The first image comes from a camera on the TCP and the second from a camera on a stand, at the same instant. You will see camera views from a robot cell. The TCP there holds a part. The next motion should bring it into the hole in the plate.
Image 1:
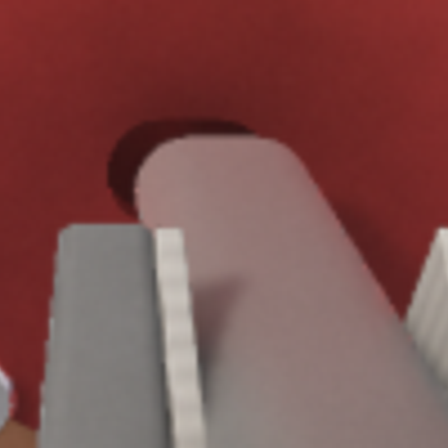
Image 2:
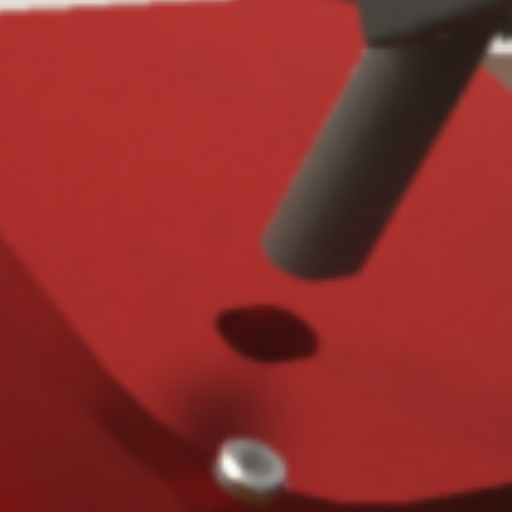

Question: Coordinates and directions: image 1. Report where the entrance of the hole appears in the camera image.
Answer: (189, 172)
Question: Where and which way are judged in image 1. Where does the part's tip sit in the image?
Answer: (221, 191)
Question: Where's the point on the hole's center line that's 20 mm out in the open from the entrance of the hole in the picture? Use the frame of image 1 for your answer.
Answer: (231, 247)
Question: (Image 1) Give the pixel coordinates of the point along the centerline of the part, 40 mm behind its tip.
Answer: (326, 436)
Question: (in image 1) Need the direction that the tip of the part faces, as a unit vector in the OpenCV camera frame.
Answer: [0.05, -0.27, 0.96]
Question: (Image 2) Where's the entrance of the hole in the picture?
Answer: (268, 333)
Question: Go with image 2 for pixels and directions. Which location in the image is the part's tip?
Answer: (313, 252)
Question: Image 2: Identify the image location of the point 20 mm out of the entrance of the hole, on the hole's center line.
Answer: (363, 161)
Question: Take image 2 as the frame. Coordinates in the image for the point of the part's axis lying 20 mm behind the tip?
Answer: (410, 81)
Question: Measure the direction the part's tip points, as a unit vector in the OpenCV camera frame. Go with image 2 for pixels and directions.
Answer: [-0.40, 0.76, 0.52]
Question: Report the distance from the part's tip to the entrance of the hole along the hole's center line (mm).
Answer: 8.9 mm
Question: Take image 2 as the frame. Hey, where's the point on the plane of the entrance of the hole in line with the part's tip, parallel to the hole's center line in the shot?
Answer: (271, 327)
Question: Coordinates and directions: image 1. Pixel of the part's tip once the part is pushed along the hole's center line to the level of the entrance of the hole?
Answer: (203, 162)
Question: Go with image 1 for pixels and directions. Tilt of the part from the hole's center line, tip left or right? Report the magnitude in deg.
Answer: right, 2°
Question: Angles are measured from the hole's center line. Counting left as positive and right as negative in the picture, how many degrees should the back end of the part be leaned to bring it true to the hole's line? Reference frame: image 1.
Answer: -2°
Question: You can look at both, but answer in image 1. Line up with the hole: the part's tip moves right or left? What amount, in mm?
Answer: left, 0.9 mm
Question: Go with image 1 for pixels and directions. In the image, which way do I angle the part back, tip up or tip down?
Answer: Tip down
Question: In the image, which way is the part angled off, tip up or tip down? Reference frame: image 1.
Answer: Tip up
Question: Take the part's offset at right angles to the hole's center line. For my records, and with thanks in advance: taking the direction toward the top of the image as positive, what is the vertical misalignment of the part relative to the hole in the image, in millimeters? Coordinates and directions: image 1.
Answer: +0.7 mm
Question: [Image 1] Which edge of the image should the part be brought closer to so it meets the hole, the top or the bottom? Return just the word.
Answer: bottom
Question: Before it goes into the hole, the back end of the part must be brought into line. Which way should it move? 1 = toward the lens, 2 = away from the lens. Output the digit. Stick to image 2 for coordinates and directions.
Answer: 2
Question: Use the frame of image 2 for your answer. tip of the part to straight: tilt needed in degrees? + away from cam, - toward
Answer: -2°
